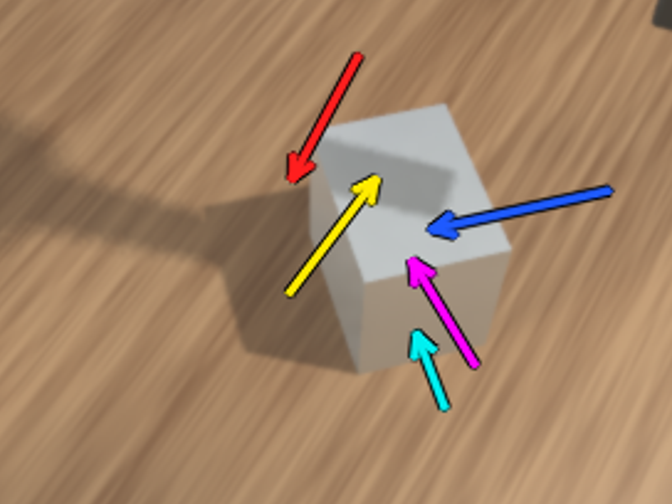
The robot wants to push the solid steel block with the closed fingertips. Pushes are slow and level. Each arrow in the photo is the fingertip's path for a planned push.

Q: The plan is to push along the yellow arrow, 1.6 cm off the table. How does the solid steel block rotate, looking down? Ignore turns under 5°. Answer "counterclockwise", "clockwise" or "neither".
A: clockwise
